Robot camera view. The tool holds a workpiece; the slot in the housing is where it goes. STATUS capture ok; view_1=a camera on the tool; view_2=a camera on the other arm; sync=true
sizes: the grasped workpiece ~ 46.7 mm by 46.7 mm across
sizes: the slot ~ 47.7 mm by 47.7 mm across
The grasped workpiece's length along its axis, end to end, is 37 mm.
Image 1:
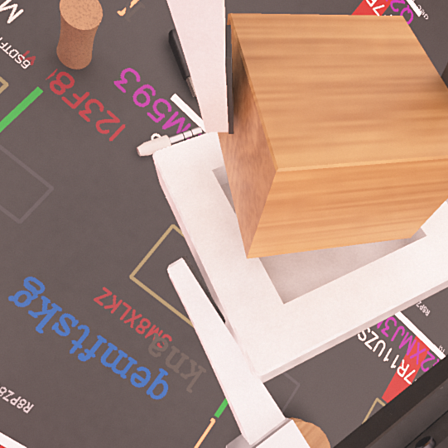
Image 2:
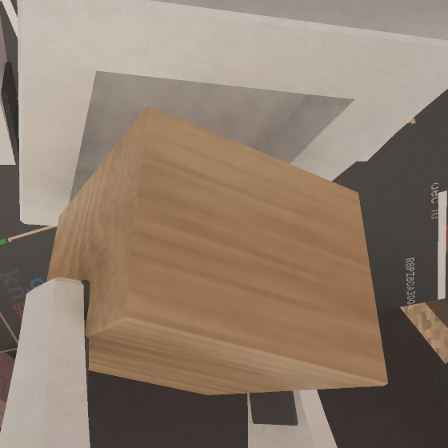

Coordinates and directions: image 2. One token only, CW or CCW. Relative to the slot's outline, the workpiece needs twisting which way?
CCW
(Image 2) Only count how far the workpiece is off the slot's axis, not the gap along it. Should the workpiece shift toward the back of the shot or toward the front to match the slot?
Toward the front
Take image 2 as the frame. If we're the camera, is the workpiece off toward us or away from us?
away from us
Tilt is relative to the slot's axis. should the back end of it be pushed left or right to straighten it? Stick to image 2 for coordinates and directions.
right
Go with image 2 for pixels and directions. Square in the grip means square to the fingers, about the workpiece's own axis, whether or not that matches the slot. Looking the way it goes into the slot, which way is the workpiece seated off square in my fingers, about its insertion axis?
Counterclockwise
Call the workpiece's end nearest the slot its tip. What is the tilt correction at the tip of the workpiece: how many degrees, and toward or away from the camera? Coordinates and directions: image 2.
3° toward the camera
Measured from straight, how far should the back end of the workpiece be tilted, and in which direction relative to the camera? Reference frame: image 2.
3°, away from the camera
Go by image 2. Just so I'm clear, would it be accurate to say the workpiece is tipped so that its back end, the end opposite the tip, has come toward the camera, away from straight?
Yes
